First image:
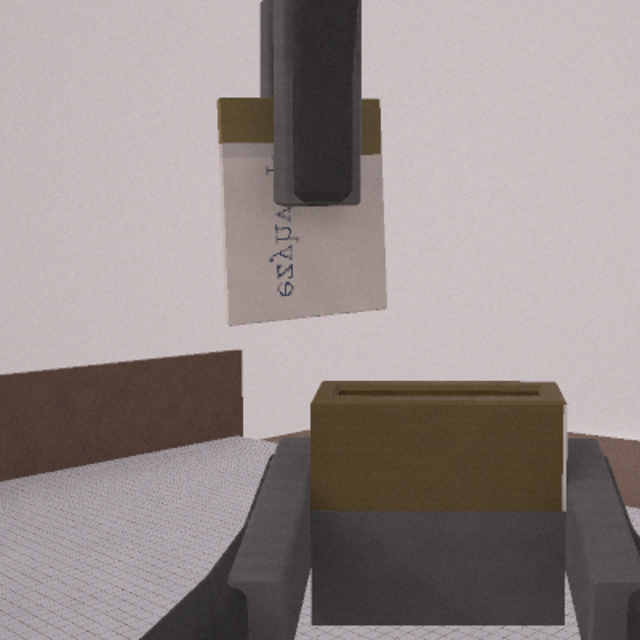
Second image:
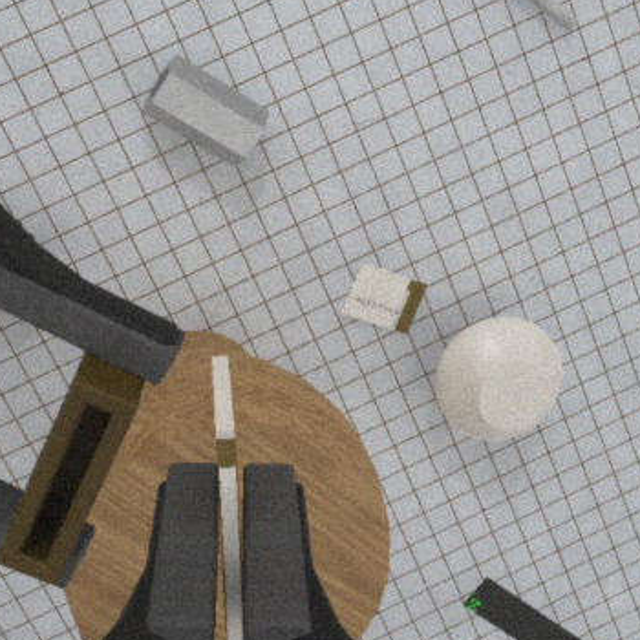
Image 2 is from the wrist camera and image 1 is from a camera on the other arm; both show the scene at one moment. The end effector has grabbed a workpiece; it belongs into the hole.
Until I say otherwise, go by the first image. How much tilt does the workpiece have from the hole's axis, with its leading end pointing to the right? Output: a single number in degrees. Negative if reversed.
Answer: 2

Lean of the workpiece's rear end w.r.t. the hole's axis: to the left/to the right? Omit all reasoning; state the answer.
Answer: left

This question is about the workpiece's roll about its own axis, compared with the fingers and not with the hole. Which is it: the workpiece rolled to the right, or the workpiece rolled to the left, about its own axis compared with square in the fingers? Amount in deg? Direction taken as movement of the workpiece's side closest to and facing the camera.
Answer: right, 3°

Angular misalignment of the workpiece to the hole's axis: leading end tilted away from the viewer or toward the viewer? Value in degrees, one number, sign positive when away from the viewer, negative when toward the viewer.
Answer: -2

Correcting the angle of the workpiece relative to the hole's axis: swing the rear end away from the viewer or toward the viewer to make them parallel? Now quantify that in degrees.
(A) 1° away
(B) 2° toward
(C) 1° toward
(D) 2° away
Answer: B

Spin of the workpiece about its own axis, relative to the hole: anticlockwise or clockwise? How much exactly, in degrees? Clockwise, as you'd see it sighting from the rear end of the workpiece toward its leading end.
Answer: anticlockwise, 27°

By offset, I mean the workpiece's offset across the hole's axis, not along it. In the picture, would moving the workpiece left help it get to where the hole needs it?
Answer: No

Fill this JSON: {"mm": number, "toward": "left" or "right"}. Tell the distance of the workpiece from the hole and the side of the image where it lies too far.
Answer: {"mm": 17.8, "toward": "left"}

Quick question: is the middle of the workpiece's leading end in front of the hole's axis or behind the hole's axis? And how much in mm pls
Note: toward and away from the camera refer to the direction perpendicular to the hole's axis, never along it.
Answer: behind, 18.2 mm

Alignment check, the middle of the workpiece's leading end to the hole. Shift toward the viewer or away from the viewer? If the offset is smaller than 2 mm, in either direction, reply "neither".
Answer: toward
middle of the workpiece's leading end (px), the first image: (309, 316)
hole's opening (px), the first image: (439, 390)
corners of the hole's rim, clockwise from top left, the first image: (340, 385), (537, 386), (541, 394), (336, 394)
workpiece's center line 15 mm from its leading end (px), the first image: (305, 214)
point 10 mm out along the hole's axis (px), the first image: (439, 313)
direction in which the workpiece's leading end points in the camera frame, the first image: [0.03, 1.00, 0.02]
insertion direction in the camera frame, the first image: [-0.01, 1.00, 0.05]
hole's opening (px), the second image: (65, 487)
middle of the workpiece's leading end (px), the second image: (223, 438)
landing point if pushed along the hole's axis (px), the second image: (224, 418)
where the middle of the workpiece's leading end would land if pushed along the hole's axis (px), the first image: (309, 358)
